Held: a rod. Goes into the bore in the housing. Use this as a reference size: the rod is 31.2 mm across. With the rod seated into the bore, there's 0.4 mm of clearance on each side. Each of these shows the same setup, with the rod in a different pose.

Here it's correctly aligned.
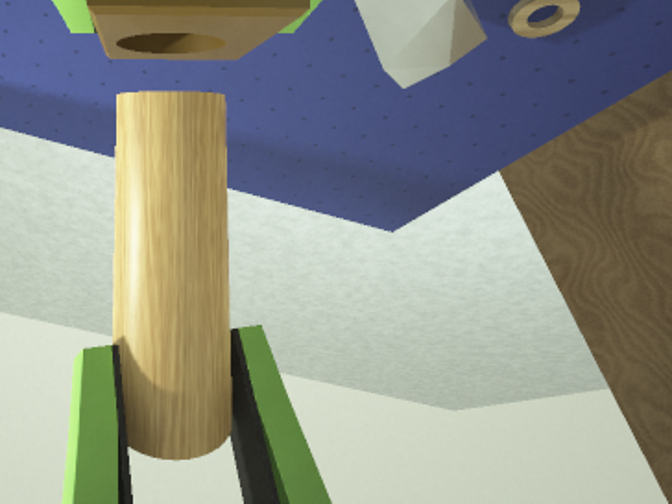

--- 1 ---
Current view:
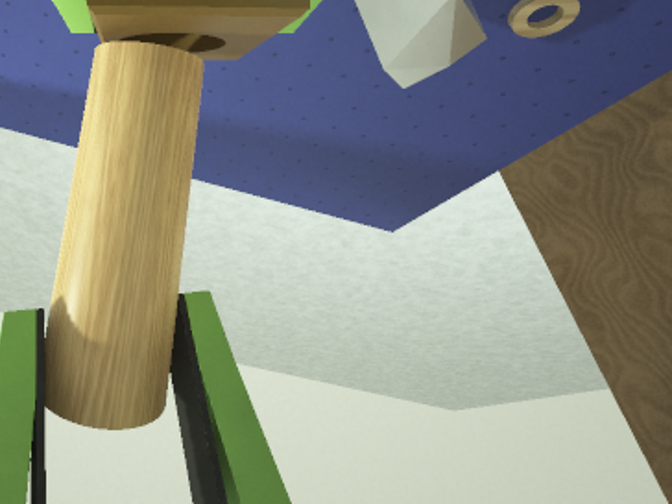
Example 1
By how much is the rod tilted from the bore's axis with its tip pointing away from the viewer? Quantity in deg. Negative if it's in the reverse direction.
5.2

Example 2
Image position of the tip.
(149, 58)

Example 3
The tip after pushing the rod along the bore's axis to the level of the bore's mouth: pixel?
(149, 42)

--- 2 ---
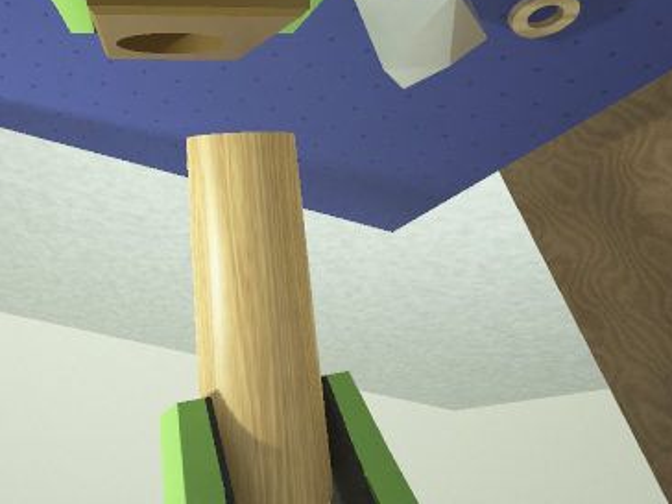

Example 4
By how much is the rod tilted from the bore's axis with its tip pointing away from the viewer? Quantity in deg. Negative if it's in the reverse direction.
5.2

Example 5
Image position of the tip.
(239, 136)

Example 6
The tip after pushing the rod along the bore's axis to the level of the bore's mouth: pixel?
(237, 47)
